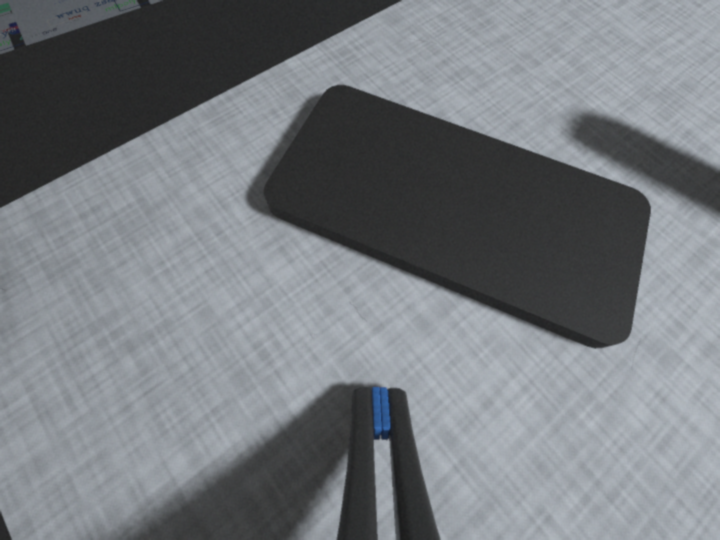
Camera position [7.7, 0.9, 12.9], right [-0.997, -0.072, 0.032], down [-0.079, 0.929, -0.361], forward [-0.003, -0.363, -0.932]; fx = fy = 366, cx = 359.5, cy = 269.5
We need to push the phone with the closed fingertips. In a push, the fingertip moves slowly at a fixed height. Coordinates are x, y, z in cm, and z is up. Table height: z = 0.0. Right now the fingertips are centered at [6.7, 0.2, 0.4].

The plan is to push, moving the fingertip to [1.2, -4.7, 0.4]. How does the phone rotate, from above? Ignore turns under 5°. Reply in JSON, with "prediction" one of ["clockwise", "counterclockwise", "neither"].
{"prediction": "counterclockwise"}

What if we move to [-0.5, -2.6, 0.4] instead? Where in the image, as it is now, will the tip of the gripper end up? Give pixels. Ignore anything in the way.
[588, 324]
